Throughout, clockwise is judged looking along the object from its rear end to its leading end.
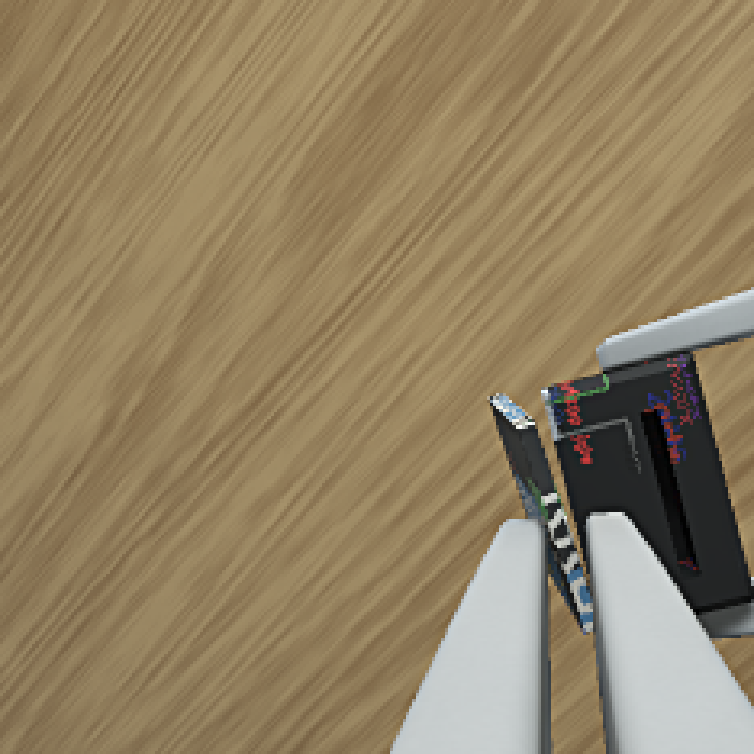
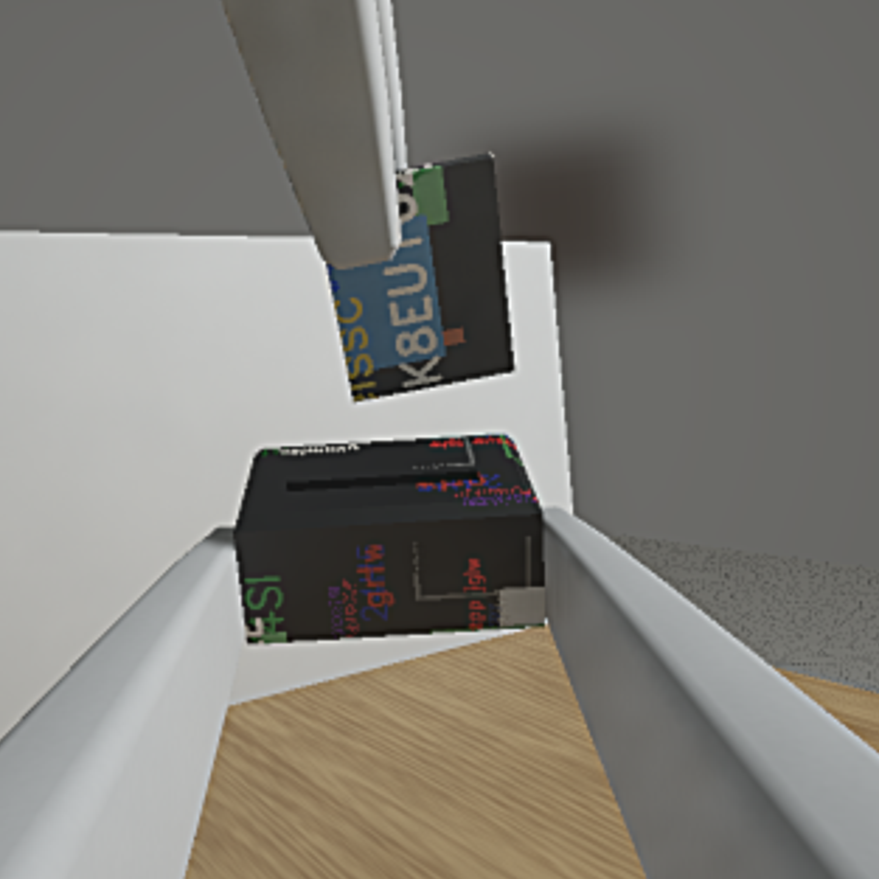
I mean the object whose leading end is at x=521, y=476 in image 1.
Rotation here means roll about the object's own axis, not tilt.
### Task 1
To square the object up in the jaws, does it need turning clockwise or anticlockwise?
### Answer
clockwise
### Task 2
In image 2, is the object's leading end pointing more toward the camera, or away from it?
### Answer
away
